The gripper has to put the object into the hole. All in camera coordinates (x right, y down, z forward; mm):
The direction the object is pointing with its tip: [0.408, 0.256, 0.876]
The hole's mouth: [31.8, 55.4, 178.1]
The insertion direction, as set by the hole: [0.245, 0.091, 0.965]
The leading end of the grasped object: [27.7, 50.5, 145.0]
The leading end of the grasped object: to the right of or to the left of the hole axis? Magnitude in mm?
right, 4.2 mm

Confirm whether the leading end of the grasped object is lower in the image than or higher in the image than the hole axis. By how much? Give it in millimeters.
higher, 1.8 mm

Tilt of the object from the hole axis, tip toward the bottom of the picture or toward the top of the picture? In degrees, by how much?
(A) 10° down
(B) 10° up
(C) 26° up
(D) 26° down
A

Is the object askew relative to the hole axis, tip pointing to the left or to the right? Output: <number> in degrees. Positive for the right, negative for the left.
10
